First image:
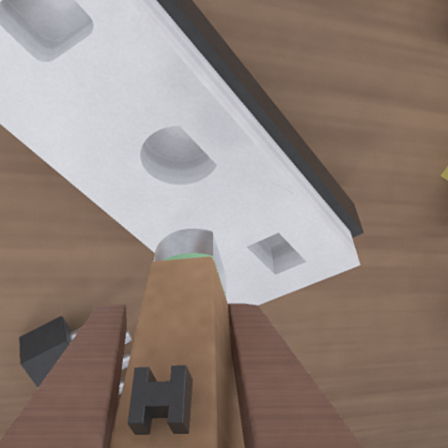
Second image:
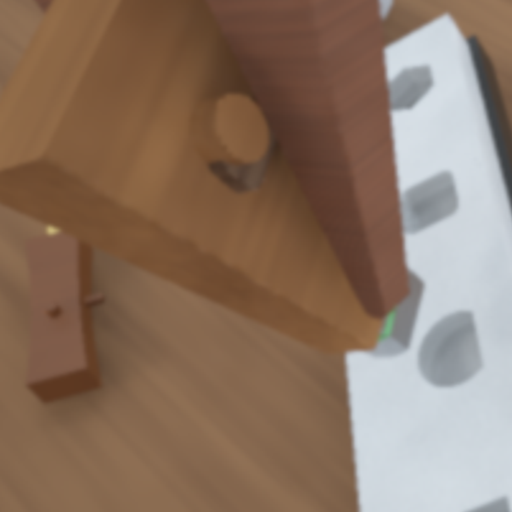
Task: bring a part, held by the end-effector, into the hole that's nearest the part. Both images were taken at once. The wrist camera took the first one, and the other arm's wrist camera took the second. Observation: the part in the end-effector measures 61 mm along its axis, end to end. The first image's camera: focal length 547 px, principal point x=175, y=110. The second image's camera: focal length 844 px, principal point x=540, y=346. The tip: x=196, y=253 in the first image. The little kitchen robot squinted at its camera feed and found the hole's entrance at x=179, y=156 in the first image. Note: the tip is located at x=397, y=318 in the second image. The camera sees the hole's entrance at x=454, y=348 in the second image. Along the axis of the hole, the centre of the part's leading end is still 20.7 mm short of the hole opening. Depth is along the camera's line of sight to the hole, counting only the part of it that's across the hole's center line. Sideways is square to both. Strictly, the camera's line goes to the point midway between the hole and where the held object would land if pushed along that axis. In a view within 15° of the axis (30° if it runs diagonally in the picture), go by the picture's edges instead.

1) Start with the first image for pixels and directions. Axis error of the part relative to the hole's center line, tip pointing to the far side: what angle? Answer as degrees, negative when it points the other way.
-2
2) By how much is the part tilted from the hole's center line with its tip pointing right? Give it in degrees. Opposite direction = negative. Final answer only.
3
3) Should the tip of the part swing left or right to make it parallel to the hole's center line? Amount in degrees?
Left, 3°
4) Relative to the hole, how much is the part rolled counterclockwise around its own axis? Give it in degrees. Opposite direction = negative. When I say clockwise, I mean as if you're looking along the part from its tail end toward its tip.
-23
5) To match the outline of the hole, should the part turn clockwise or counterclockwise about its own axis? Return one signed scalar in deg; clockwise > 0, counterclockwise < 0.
-23
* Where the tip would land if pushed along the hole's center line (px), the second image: x=458, y=374
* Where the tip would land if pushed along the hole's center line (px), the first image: x=195, y=173
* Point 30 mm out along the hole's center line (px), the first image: x=177, y=281
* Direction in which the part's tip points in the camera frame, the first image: [0.07, -0.63, 0.77]
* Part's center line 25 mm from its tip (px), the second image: x=291, y=236
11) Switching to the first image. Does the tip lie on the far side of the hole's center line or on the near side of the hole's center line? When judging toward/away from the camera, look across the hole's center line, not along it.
Far side
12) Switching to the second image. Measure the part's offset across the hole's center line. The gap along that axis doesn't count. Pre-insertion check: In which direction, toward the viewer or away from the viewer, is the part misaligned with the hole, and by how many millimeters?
Toward the viewer, 5.0 mm
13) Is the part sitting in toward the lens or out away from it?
in
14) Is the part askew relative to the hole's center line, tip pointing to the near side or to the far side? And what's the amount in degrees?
Near side, 2°
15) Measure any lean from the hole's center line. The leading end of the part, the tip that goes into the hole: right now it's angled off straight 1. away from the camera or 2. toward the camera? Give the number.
2
